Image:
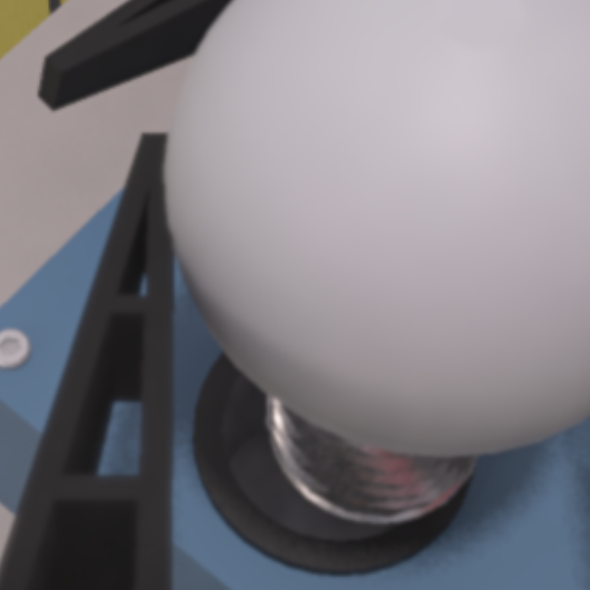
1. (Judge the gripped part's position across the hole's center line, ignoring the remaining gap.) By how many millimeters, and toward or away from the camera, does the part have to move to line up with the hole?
1 mm toward the camera.

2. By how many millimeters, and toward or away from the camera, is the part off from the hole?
1 mm away from the camera.

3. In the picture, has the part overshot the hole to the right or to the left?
It has overshot to the right.

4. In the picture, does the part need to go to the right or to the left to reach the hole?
It needs to go to the left.

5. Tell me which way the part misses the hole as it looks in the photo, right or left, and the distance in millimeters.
Right, 4 millimeters
